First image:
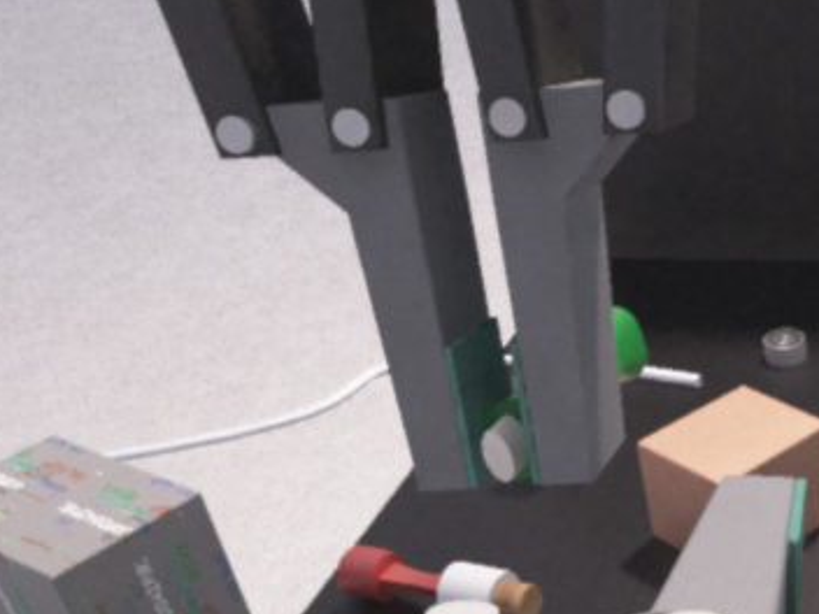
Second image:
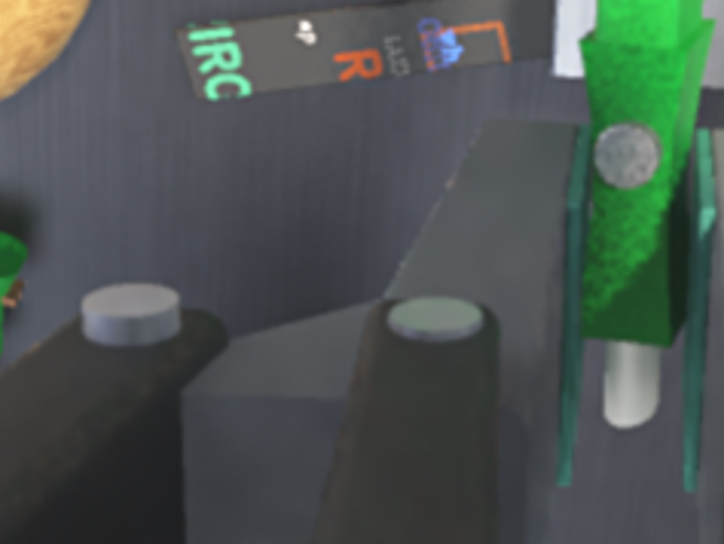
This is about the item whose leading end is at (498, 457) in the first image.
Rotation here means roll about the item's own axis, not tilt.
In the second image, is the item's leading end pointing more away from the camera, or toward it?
Away

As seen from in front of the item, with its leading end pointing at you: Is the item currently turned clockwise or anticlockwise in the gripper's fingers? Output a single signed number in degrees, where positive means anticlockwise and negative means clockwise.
11
